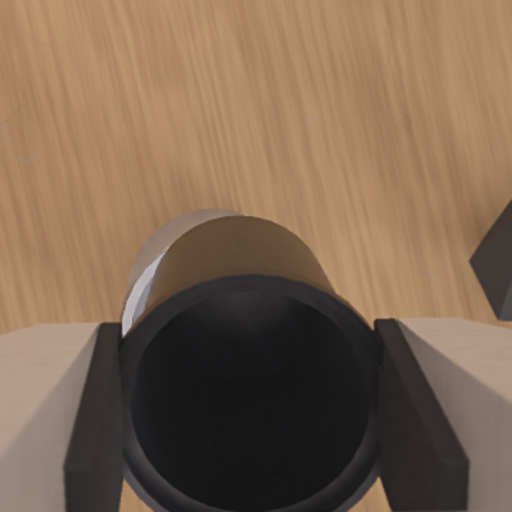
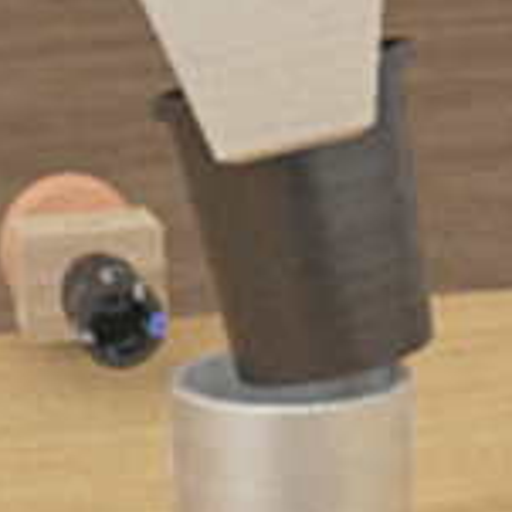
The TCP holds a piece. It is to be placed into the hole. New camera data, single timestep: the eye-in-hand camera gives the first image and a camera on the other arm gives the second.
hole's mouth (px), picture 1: (225, 336)
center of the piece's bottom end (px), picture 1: (238, 301)
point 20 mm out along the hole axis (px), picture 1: (236, 373)
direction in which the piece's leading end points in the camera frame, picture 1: [0.02, -0.21, 0.98]
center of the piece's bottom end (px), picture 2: (335, 355)
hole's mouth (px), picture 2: (290, 373)
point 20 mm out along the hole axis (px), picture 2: (287, 197)
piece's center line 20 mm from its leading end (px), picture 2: (300, 179)
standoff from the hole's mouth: 2 mm
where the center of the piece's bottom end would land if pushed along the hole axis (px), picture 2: (335, 375)
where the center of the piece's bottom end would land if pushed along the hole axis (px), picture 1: (237, 298)
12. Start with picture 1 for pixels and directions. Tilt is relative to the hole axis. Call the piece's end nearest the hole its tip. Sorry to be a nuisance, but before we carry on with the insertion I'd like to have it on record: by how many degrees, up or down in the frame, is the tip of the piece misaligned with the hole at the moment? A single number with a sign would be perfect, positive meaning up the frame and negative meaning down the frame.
+11°
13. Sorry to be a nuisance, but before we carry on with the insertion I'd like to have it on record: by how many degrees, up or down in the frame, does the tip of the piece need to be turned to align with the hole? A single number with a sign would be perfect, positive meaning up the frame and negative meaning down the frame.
-11°
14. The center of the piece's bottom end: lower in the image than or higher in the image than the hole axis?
higher
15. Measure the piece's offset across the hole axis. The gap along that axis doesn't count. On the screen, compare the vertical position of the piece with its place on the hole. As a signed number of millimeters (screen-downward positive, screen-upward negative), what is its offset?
-5 mm
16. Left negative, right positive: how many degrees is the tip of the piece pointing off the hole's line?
2°
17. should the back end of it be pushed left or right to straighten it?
right
